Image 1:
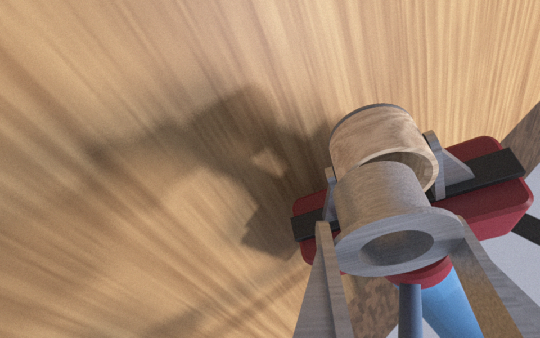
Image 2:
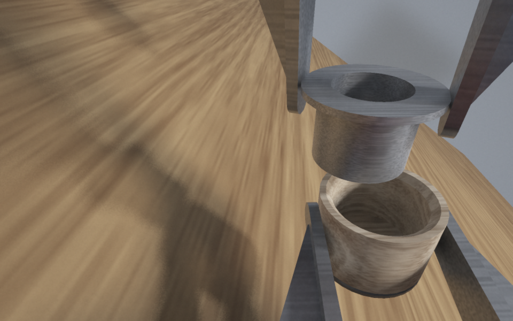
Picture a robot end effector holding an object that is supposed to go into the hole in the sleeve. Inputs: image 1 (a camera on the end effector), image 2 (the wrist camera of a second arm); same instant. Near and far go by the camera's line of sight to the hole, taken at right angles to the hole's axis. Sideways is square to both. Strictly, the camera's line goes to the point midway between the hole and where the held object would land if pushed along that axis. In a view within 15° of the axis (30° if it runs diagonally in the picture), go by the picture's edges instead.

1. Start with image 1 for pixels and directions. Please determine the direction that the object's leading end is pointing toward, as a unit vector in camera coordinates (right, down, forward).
[-0.05, -0.74, 0.68]
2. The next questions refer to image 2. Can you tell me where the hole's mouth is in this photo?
(380, 195)
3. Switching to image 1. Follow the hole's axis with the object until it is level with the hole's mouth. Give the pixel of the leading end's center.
(367, 171)
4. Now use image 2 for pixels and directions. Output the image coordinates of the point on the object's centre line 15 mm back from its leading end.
(366, 110)
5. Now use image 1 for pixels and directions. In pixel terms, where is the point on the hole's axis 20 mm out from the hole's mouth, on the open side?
(406, 228)
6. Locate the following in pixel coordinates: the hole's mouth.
(388, 182)
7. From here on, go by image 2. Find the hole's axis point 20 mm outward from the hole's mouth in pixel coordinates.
(396, 137)
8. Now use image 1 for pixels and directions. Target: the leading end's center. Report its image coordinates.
(373, 189)
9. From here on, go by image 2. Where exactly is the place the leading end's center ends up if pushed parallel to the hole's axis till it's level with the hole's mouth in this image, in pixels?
(352, 175)
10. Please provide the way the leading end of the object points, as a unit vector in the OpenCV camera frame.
[0.03, 0.81, 0.58]
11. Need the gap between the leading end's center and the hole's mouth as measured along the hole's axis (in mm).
8.1 mm
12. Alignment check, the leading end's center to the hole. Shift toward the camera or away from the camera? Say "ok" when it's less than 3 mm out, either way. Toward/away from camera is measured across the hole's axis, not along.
Toward
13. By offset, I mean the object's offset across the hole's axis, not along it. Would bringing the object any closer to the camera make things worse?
No
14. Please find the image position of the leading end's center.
(356, 155)
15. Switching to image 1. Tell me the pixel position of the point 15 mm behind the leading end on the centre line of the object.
(387, 227)
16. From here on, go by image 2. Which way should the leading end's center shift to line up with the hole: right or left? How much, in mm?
Right, 9.2 mm
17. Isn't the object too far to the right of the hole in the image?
No
